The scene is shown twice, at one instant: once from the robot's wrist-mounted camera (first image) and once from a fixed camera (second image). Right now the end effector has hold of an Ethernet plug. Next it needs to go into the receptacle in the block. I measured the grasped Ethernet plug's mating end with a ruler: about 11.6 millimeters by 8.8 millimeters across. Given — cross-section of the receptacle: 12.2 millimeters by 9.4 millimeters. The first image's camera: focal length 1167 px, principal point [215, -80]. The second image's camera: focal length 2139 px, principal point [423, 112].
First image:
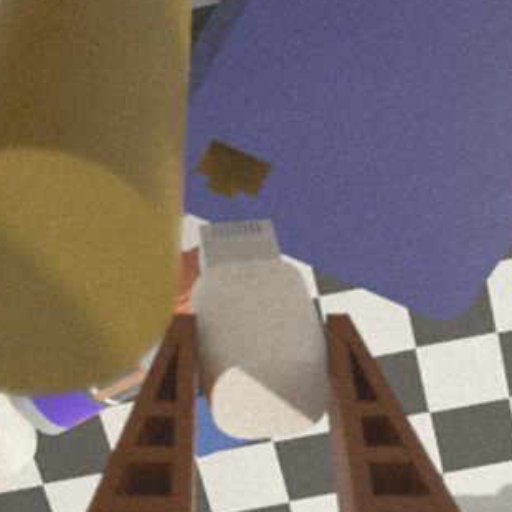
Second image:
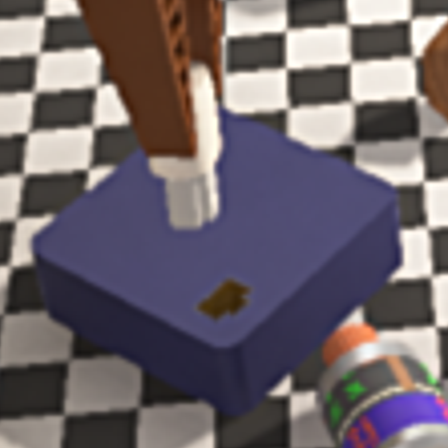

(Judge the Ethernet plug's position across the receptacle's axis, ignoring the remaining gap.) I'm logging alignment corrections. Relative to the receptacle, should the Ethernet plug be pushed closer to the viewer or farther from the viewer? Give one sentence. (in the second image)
It should be pushed closer to the viewer.
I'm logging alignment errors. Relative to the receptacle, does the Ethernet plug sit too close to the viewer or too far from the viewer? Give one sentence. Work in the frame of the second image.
It sits too far from the viewer.
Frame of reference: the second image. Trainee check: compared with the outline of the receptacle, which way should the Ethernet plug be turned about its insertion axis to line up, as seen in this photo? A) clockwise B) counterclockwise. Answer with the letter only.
A
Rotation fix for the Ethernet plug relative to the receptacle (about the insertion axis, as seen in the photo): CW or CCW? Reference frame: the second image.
CW
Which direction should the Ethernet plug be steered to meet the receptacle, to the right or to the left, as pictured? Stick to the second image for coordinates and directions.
It should be steered to the right.
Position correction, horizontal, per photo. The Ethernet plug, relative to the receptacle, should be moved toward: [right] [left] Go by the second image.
Right
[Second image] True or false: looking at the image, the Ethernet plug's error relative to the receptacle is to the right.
False
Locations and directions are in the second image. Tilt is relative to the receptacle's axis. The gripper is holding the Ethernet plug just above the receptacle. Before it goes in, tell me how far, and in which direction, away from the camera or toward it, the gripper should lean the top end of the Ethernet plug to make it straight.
6 degrees, toward the camera
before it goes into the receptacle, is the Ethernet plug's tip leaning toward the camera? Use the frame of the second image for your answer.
yes
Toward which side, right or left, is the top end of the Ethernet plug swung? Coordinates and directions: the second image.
right
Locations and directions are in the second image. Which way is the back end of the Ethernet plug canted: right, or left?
It's canted right.
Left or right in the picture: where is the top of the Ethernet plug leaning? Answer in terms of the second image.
Right
